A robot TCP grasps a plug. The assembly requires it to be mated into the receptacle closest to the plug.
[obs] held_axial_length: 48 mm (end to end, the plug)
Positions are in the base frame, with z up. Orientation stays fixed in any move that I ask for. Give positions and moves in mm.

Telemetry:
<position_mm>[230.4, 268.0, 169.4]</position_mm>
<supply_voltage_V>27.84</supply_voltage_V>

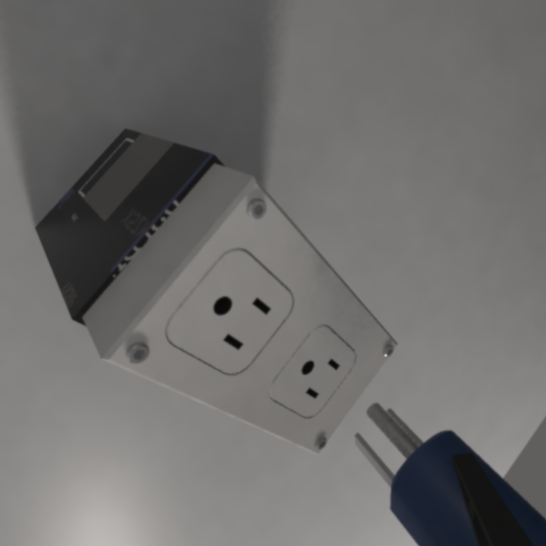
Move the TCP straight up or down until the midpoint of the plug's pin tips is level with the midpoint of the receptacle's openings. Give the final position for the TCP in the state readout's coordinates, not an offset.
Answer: [230.4, 268.0, 143.5]
